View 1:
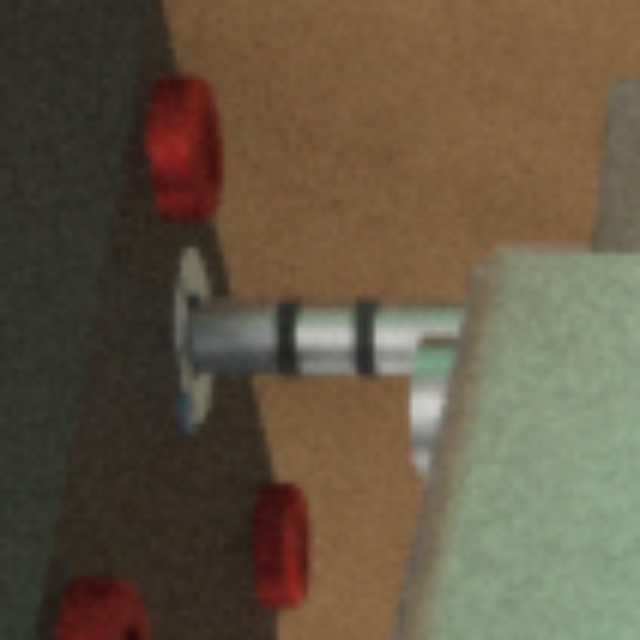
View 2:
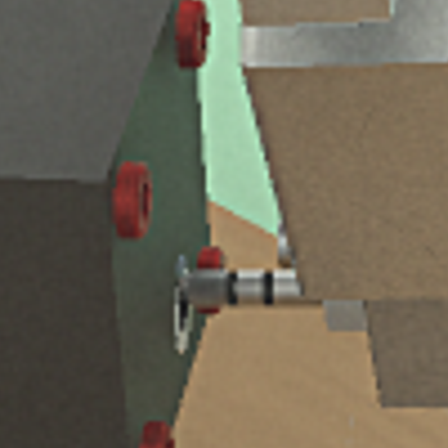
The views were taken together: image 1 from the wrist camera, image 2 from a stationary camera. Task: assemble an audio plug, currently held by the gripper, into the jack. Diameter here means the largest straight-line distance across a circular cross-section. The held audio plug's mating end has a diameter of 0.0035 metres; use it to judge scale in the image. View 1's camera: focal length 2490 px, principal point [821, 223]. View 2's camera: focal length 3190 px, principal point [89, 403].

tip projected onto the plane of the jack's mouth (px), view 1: [185, 337]
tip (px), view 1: [190, 337]
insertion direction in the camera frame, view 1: [-1.00, 0.05, -0.05]
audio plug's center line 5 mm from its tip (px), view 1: [300, 337]
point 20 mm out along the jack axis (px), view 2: [390, 320]
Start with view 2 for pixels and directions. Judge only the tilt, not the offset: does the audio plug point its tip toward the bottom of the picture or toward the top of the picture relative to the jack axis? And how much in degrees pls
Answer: down, 3°
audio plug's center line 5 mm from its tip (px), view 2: [237, 288]
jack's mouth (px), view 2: [182, 310]
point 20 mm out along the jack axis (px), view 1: [625, 312]
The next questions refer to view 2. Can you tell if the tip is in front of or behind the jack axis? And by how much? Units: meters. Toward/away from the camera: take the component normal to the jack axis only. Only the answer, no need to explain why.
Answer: 0.000 m
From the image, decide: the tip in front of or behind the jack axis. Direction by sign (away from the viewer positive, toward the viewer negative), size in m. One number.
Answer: 0.000
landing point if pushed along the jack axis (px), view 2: [184, 289]
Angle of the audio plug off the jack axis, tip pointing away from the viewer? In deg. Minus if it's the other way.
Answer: 2
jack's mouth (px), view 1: [194, 333]
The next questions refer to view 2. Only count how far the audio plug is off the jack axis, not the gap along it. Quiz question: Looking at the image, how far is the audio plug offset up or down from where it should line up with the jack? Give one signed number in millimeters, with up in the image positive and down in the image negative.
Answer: +2 mm
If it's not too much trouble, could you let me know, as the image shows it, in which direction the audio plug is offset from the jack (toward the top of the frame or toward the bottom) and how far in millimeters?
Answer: Toward the top of the frame, 2 mm
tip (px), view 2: [186, 289]
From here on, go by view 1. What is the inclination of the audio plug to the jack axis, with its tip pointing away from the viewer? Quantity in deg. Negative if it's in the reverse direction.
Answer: 3
